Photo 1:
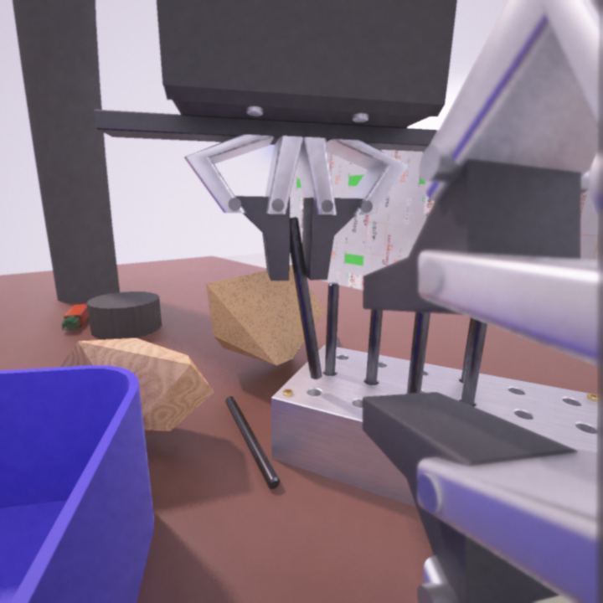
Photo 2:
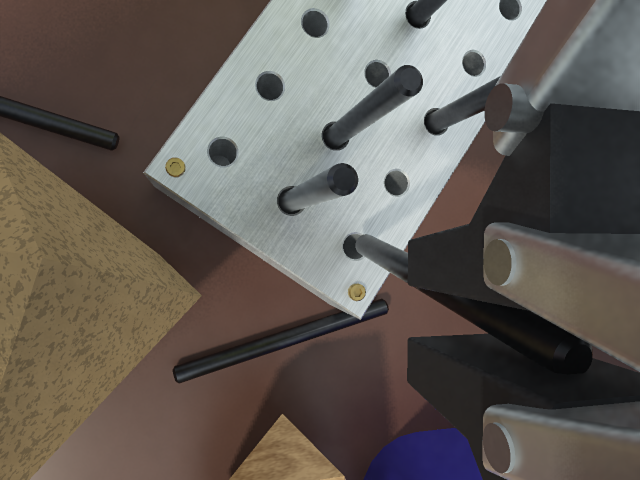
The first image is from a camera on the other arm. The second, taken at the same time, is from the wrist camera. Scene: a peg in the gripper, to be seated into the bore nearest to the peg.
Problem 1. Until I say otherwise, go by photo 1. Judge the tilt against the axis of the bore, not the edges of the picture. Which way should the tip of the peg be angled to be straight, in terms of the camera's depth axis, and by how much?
Toward the camera, 3°

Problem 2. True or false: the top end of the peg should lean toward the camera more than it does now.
False

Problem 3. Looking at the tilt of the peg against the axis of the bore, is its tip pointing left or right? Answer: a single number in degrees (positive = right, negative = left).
10

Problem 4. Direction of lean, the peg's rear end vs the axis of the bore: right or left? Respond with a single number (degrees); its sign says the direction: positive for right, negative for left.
-10
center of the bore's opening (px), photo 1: (314, 391)
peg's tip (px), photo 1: (316, 377)
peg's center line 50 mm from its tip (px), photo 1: (299, 270)
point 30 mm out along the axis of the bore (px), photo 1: (316, 329)
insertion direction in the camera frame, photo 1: [-0.02, 0.96, 0.26]
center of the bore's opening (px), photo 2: (355, 246)
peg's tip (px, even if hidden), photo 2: (364, 244)
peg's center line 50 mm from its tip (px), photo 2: (473, 303)
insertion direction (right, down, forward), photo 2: [-0.24, 0.00, 0.97]
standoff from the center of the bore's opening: 7.1 mm
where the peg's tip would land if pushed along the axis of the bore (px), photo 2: (355, 243)
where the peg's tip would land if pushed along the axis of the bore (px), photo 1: (316, 391)

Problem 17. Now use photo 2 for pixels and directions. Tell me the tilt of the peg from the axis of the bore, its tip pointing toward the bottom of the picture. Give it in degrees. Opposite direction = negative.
-10

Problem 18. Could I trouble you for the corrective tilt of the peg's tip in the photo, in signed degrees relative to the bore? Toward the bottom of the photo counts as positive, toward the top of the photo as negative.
+10°
